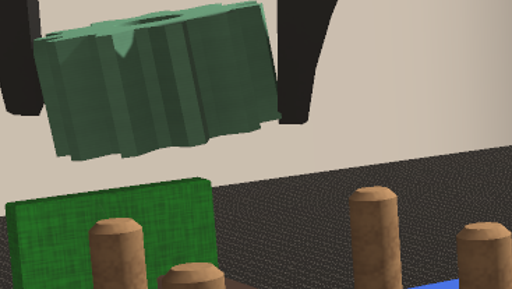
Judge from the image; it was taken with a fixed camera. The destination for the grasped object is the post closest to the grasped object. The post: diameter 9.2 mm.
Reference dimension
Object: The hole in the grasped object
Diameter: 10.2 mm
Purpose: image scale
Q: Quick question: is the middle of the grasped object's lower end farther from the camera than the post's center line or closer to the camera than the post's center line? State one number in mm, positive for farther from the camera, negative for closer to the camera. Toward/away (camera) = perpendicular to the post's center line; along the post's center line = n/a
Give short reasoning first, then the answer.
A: Leading end at [172, 134], post at [192, 266]
Gap along the axis ≈ 20.2 mm
Pushed straight on, it lands at [183, 265]
Its miss has a component of 1.8 px farther from the camera
Scale that way ≈ 1.29 px/mm
Offset = 1.8 / 1.29 = 1.4 mm
Final answer: +1.4

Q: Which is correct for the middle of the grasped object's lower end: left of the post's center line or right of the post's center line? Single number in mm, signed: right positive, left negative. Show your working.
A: Leading end at [172, 134], post at [192, 266]
Gap along the axis ≈ 20.2 mm
Pushed straight on, it lands at [183, 265]
Its miss has a component of 8.2 px left
Scale that way ≈ 6.82 px/mm
Offset = 8.2 / 6.82 = 1.2 mm
Final answer: -1.2

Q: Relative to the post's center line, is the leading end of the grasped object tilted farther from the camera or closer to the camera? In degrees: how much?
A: farther, 1 degree

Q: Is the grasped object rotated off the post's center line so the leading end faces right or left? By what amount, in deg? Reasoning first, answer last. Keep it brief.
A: Leading end at [172, 134]
10 mm back along its center line: [158, 68]
If it were straight, that would be at [166, 67]
The difference has a component of 8.1 px left
At about 6.98 px/mm, that's 8.1 / 6.98 = 1.2 mm
Its tail end leans asin(1.2 / 10) = 7° that way, so its leading end points right
Final answer: right, 7 degrees

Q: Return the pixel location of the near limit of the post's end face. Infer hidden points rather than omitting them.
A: [192, 270]

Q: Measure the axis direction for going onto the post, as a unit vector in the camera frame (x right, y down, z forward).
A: [0.04, 0.98, 0.17]

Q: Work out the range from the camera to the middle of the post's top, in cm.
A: 24.8 cm

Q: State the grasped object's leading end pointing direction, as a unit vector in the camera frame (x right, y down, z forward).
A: [0.14, 0.96, 0.22]

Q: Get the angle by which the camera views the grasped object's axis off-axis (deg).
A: 82 degrees

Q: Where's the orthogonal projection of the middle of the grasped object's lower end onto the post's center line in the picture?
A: [180, 134]

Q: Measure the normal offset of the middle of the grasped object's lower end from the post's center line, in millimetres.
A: 1.9 mm
